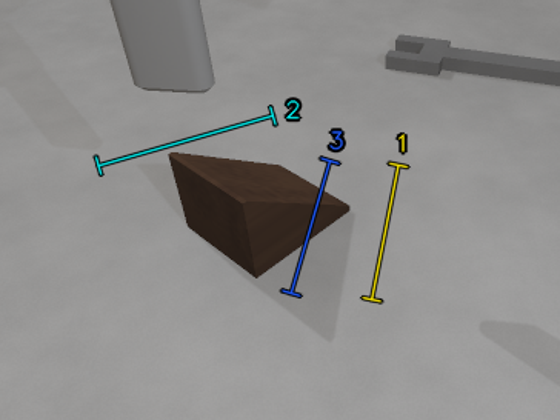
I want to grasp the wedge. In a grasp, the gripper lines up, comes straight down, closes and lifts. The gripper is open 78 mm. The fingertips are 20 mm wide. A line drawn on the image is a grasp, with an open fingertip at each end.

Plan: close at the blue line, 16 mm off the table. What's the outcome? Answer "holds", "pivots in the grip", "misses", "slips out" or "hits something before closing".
slips out
